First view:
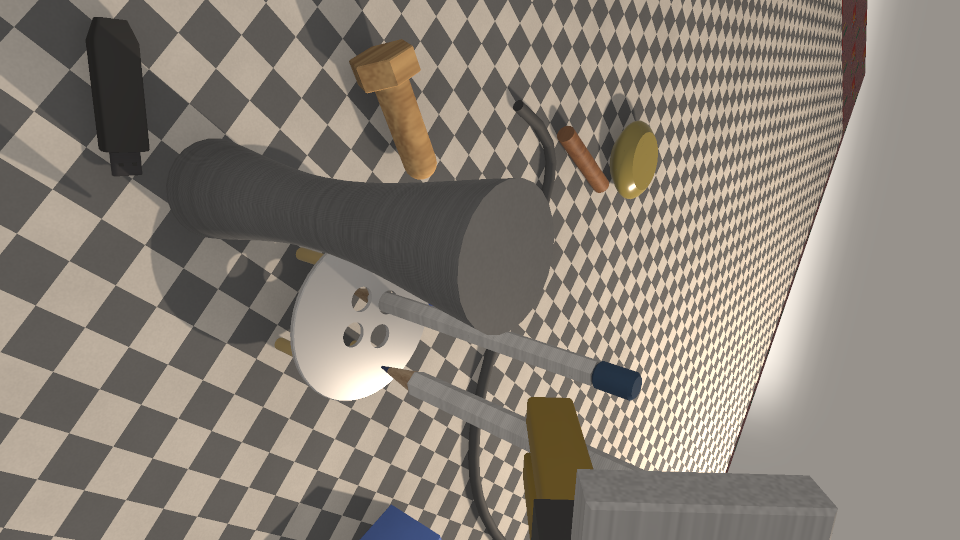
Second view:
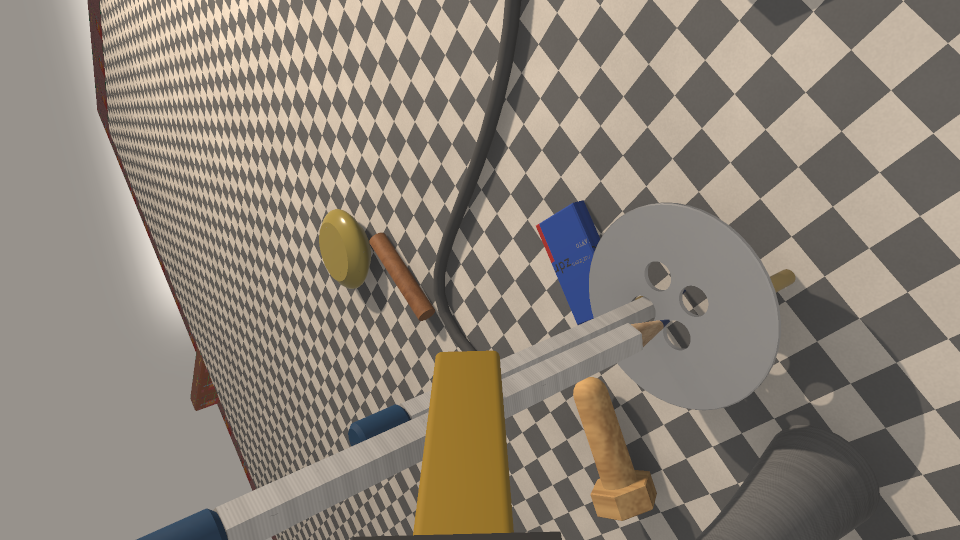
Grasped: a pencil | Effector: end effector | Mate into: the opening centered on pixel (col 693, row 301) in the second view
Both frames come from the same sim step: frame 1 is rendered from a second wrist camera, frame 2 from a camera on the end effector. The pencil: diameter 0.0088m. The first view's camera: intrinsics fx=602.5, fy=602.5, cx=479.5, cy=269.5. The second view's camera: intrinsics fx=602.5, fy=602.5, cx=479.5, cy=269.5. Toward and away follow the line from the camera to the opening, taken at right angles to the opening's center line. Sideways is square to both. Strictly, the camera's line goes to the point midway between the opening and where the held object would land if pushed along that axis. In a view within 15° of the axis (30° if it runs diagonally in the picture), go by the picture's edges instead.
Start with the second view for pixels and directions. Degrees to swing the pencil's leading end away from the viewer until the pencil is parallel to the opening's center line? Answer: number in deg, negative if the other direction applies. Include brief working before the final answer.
If it were straight, the pencil would be seen about 39° from end-on
It's seen about 39° from end-on
Its tail end leans 39 - 39 = 0°
Answer: 0
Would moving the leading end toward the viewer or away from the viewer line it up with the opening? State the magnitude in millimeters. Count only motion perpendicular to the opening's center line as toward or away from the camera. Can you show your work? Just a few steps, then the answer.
The second view: leading end at (668, 320), opening at (693, 301)
The first view: leading end at (381, 366), opening at (353, 334)
Let g be the gap along the axis, d the offset away from the second view's camera, and s the offset downward in the second view
s ≈ 1.8 mm
In the second view it looks 8.2 mm out along the axis: 0.6 g + 0.8 d - 0.01 s = 8.2
In the first view it looks 6.5 mm across the axis (down is positive): -0.96 d - 0.28 s = 6.5
Solving: g = 23.4 mm, d = -7.3 mm
Answer: away, 7.3 mm
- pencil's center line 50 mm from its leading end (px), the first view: (493, 418)
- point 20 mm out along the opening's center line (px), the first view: (389, 349)
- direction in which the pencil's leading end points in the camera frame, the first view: [-0.77, -0.22, 0.60]
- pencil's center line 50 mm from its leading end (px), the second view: (538, 382)
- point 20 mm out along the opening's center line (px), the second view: (654, 320)
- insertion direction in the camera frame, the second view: [0.77, -0.24, 0.59]
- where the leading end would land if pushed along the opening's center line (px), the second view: (715, 297)
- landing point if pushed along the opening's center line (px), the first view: (339, 348)
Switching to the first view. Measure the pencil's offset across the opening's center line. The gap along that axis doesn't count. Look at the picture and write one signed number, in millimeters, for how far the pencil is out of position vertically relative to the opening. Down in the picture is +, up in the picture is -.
+6.6 mm
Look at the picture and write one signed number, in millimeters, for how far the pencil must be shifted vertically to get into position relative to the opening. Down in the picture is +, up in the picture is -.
-6.6 mm
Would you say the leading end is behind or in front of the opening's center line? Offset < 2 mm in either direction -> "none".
in front
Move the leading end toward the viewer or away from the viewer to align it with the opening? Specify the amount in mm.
away, 3.7 mm
